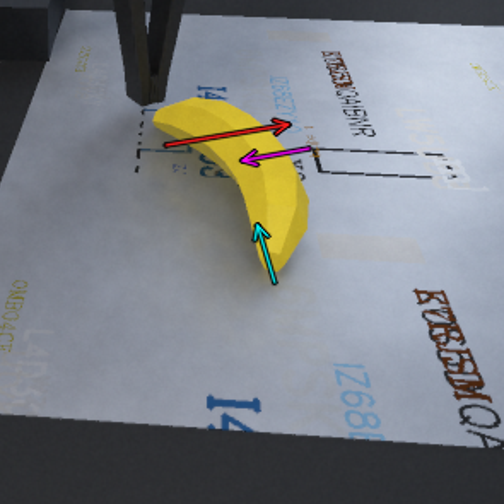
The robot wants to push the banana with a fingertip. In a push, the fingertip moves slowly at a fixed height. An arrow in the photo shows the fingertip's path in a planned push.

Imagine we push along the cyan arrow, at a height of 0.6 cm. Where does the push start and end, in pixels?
From (274, 282) to (257, 225)

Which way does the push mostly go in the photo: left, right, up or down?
up

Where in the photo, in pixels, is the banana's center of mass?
(242, 160)

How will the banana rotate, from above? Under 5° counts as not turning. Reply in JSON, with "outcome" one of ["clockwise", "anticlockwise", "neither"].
{"outcome": "neither"}
